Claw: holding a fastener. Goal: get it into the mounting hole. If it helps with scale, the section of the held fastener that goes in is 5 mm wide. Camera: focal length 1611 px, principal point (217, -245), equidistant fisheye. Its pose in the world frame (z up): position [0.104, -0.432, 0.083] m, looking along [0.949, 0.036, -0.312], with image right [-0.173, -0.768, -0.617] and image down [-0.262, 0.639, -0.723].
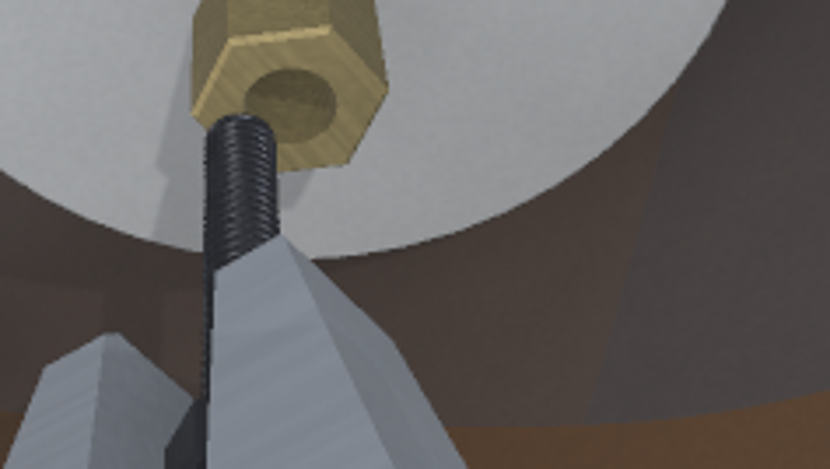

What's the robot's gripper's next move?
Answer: Shift the fastener 3.5 mm right and 2.5 mm to the near side. Then slide it straight in.
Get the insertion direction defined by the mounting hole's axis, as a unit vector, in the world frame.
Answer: [0.98, -0.22, 0.00]
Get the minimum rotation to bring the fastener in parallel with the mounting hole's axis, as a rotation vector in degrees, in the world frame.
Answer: [0, 0, 0]
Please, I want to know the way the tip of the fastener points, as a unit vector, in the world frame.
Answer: [0.98, -0.22, 0.00]
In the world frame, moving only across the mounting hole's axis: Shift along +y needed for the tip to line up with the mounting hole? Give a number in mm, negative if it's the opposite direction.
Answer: -4.2
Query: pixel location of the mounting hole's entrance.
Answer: (290, 106)
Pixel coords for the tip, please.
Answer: (240, 139)
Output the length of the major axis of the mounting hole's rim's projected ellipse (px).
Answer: 94 px
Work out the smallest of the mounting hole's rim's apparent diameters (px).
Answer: 75 px
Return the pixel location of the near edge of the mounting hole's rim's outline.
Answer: (288, 68)
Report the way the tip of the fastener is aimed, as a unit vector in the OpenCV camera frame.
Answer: [0.00, -0.40, 0.92]
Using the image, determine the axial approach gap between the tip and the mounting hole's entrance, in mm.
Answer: 0.2 mm
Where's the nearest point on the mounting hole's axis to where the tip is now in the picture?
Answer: (290, 108)
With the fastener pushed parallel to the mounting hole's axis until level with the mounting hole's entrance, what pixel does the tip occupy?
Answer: (240, 138)
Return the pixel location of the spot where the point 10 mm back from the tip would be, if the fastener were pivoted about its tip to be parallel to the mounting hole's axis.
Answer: (242, 233)
